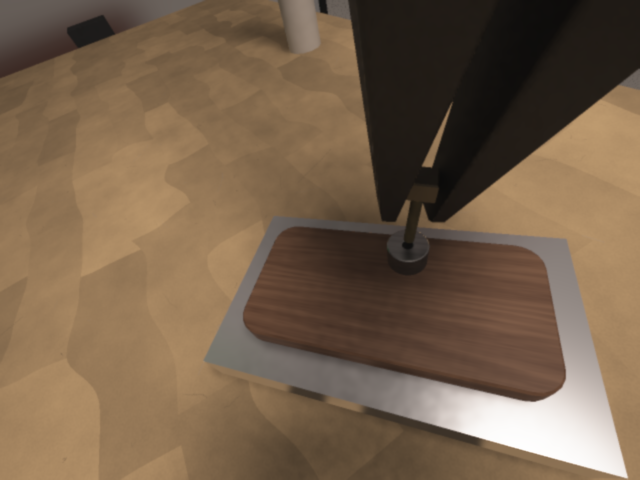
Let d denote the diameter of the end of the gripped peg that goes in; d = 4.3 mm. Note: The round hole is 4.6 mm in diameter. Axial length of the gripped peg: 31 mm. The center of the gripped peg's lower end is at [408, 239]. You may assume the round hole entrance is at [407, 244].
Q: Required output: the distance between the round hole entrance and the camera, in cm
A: 13.0 cm
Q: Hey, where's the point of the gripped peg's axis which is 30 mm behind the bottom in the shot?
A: [421, 177]
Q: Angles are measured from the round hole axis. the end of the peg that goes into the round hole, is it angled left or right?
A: left
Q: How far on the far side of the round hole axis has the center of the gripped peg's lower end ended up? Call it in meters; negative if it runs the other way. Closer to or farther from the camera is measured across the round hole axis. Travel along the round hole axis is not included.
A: -0.0010
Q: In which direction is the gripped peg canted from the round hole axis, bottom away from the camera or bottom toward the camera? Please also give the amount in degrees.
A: toward, 5.3 degrees
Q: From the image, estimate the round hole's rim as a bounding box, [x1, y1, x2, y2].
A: [402, 240, 413, 248]
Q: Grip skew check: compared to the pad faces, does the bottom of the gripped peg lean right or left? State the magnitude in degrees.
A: right, 6.5 degrees
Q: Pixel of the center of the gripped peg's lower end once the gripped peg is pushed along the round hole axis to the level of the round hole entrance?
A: [408, 246]
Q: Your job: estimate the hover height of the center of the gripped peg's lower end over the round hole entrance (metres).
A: 0.0049 m
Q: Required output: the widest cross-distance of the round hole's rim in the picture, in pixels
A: 12 px
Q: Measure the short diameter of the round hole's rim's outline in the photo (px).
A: 9 px
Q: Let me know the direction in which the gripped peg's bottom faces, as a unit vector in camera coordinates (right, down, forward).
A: [0.08, 0.68, 0.73]
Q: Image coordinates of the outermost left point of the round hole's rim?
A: [402, 244]
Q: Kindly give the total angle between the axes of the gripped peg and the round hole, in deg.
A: 7.8 degrees
